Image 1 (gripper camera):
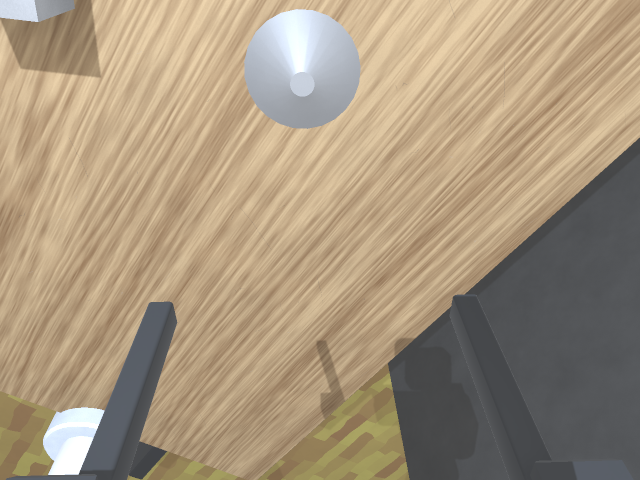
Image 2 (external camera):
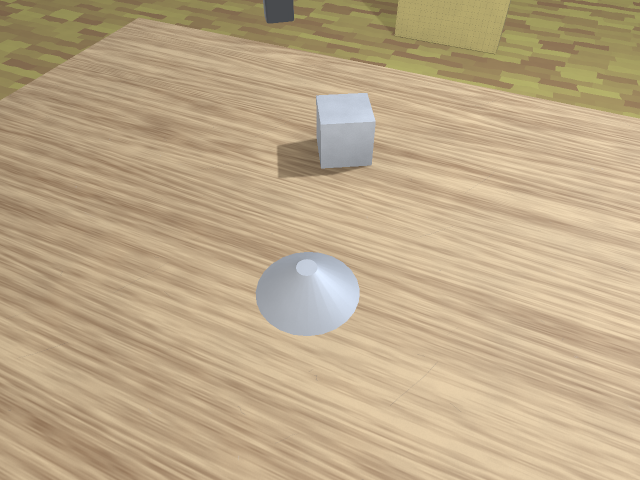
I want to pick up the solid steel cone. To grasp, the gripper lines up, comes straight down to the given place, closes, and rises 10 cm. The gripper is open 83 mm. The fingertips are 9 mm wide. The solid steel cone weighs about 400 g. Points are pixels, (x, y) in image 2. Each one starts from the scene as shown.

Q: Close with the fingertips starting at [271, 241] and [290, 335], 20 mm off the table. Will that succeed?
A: No.

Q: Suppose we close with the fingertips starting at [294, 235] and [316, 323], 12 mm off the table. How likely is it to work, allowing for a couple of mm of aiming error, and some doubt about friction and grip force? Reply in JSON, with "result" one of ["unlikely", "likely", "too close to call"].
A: {"result": "unlikely"}
